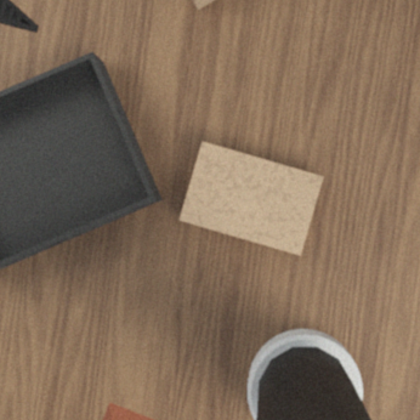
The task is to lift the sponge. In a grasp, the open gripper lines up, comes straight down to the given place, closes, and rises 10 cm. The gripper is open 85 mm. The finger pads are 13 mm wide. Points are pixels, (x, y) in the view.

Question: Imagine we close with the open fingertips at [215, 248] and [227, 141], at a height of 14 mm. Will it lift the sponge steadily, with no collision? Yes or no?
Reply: Yes
